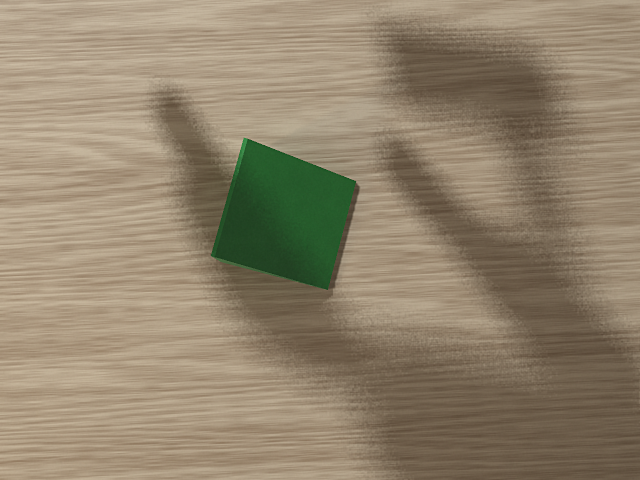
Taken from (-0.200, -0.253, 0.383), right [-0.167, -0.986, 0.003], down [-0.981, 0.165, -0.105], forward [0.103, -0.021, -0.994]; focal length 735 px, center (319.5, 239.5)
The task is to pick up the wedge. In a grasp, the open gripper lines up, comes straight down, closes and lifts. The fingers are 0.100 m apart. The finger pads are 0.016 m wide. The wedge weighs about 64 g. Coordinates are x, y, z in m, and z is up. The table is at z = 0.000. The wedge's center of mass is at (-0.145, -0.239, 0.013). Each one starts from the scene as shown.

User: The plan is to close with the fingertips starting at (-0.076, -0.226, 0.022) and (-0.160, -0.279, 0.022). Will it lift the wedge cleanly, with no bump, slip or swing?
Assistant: No.

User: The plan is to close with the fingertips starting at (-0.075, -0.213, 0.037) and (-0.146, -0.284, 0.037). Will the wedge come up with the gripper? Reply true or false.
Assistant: false

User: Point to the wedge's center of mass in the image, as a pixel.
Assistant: (272, 214)
